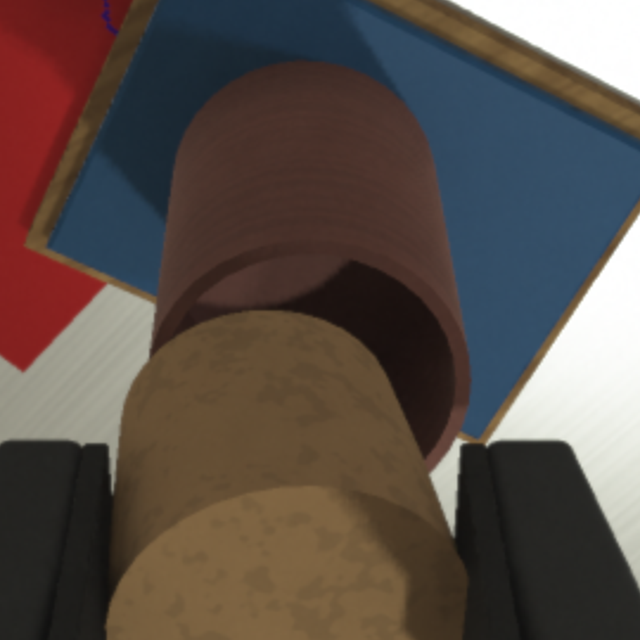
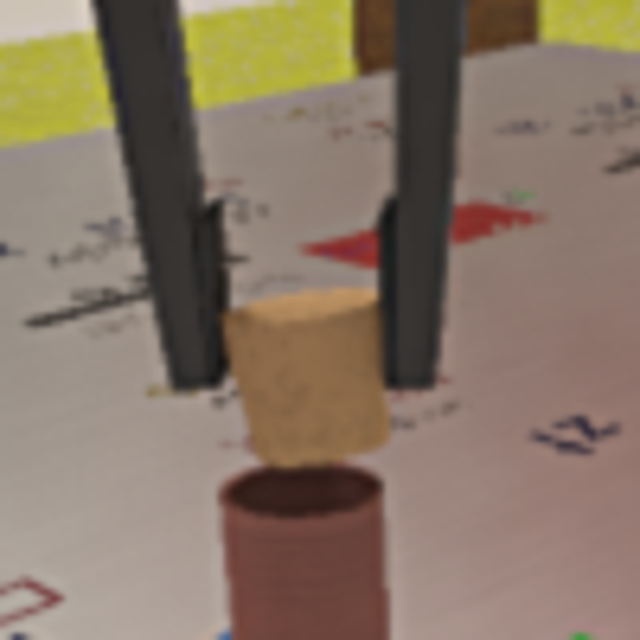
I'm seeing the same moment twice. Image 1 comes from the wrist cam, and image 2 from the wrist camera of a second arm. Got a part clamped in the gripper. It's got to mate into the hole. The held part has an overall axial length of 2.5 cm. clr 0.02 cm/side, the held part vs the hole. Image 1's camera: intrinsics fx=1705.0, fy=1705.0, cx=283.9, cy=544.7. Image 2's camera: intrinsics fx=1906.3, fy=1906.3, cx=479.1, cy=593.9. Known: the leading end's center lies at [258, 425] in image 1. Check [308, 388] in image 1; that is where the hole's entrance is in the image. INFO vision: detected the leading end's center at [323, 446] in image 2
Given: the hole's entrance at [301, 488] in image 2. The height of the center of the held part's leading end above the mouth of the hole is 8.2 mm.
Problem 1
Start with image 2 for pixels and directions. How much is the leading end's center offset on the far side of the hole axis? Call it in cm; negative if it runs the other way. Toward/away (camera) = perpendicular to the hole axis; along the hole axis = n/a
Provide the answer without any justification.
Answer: -0.17
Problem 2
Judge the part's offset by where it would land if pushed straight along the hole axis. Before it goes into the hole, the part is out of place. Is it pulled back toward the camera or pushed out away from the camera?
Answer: Pulled back
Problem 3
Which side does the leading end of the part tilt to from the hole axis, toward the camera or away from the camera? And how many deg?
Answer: Toward, 7 deg
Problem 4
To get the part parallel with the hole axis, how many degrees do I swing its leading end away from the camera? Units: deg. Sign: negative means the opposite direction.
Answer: 7
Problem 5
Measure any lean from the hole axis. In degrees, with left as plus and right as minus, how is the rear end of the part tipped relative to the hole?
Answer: +5°
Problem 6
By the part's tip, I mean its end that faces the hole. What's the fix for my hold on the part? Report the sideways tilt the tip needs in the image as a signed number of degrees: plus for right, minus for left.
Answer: -5°
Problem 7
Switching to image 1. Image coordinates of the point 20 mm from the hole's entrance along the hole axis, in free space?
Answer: [311, 514]
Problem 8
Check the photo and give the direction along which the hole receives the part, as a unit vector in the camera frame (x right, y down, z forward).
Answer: [0.00, -0.58, 0.81]
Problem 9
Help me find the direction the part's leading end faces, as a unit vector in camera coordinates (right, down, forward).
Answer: [-0.11, -0.66, 0.74]
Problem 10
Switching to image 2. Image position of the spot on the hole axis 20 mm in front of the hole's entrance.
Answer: [294, 380]
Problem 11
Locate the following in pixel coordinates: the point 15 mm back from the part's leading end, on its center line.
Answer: [309, 362]
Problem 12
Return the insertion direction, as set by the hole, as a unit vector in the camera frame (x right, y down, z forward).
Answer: [0.02, 0.91, 0.42]
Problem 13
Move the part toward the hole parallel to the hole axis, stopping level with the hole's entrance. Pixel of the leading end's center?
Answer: [325, 490]
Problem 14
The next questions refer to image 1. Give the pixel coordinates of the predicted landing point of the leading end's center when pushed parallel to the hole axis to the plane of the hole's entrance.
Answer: [259, 377]
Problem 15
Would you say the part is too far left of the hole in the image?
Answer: Yes
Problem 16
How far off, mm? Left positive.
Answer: 4.4 mm
